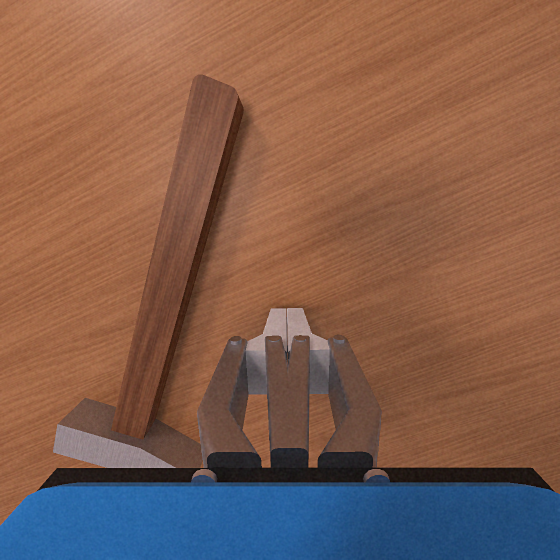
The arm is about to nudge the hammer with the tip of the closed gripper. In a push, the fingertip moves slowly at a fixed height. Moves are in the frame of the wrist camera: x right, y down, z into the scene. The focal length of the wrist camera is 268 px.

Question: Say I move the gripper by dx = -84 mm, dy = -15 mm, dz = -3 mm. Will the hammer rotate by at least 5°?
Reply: Yes

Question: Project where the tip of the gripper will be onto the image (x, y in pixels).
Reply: (130, 298)

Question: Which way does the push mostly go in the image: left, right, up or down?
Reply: left

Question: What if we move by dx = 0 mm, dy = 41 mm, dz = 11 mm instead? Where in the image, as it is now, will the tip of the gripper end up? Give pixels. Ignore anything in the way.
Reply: (286, 392)

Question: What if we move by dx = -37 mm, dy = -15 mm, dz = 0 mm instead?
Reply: (218, 296)
